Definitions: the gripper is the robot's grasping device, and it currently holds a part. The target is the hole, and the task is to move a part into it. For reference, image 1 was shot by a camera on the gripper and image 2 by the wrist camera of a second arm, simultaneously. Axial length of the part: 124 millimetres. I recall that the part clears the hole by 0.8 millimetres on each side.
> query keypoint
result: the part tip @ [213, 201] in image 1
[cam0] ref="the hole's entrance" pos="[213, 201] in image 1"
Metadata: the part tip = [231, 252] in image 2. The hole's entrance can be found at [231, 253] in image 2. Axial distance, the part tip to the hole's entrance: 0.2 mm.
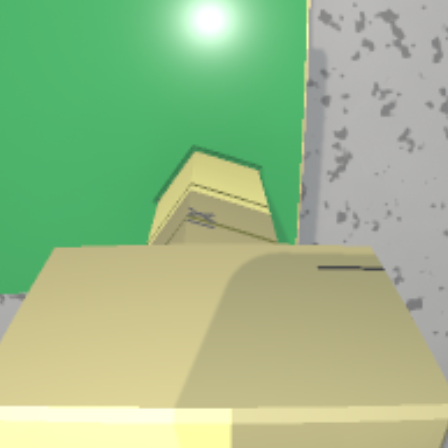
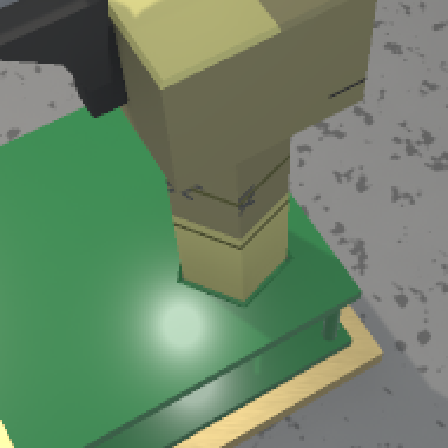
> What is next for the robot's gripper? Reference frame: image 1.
It's lined up and straight, so push it straight in.
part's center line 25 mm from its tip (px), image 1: [213, 231]
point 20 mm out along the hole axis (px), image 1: [213, 224]
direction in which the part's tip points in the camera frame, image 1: [0.01, -0.58, 0.81]
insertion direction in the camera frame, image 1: [0.01, -0.58, 0.81]
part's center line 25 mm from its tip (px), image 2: [228, 211]
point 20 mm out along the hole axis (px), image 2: [229, 220]
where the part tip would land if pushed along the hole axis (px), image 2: [231, 253]
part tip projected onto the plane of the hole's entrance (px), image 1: [213, 201]
